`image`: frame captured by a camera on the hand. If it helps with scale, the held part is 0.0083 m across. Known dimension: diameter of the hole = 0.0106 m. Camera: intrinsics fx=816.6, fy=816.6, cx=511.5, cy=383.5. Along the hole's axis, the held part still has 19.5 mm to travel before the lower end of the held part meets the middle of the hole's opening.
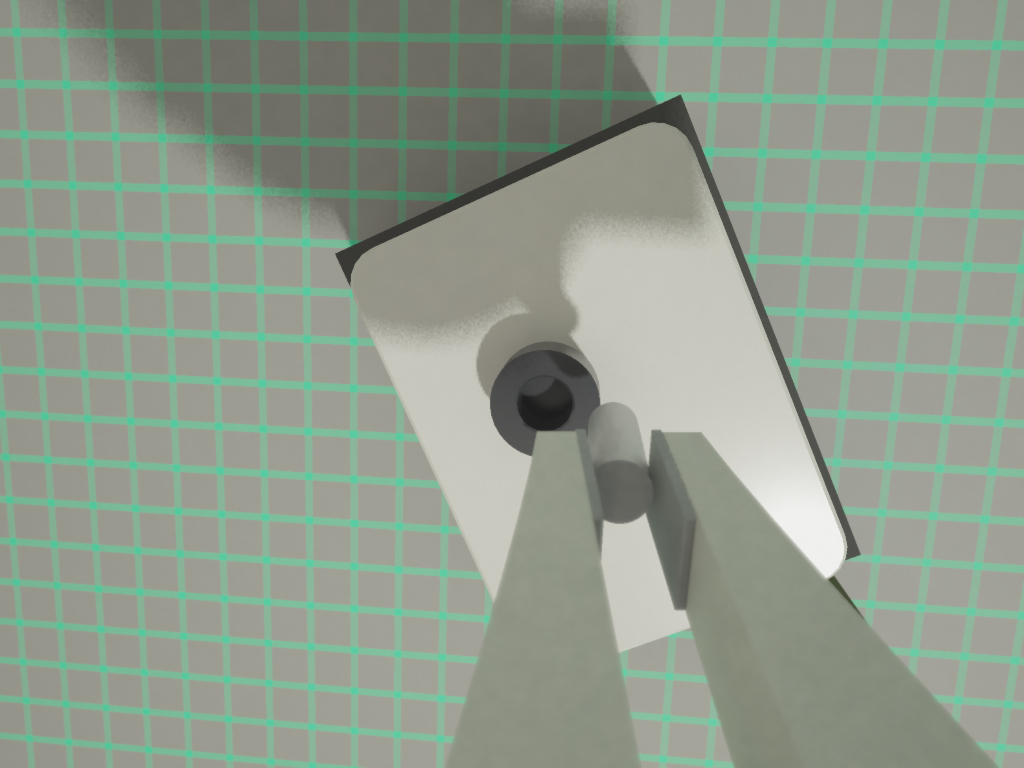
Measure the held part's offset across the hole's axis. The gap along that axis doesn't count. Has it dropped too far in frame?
No
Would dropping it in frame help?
Yes
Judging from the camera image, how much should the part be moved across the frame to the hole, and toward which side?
12.5 mm toward the left
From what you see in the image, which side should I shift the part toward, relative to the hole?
The left
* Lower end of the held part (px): (613, 426)
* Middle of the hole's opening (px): (544, 404)
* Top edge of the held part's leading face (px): (613, 402)
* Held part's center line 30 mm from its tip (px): (618, 480)
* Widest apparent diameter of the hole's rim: 56 px
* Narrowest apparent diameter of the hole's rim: 54 px
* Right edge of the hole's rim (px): (572, 405)
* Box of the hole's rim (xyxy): [516, 377, 572, 431]
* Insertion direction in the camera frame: [0.10, -0.18, 0.98]
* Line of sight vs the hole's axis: 12°
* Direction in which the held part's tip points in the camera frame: [0.10, -0.18, 0.98]
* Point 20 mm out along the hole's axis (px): (537, 429)
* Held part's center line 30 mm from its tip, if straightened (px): (618, 480)
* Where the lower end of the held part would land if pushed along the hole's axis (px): (610, 402)
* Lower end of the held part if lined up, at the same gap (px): (537, 428)
